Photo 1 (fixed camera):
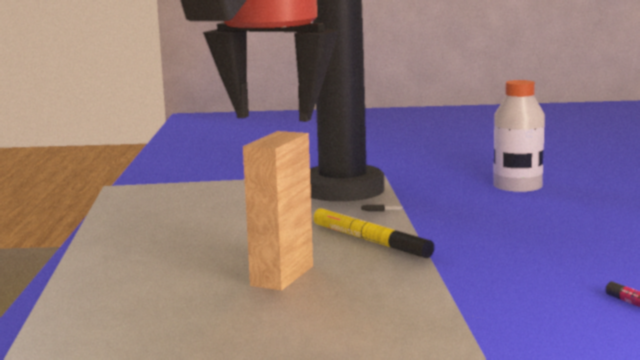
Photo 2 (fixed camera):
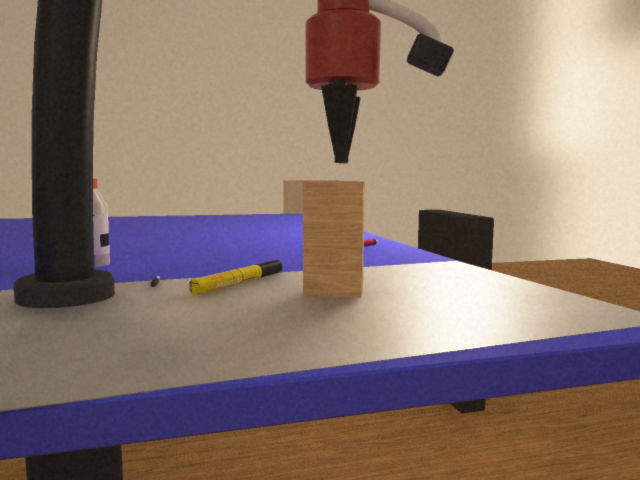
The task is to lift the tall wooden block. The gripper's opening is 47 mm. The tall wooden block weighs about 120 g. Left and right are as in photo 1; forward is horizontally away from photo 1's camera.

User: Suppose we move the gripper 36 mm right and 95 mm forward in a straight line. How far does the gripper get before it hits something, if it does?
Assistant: All the way
